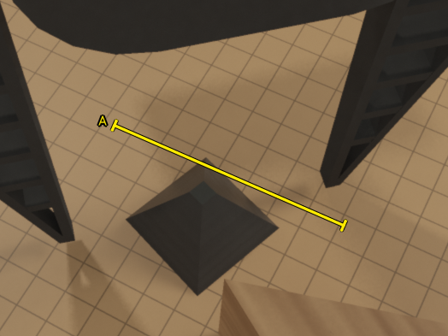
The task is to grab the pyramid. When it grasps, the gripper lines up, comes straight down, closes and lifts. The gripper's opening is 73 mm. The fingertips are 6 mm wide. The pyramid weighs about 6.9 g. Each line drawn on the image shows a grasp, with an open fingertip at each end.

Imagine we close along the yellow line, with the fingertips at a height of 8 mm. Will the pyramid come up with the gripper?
No
